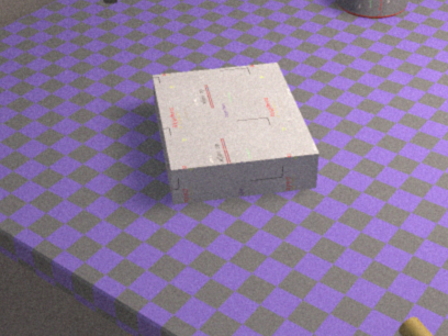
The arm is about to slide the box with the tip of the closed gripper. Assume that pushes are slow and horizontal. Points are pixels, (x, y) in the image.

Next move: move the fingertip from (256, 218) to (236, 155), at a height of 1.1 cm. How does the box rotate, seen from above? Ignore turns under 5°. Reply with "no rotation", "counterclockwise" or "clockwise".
no rotation
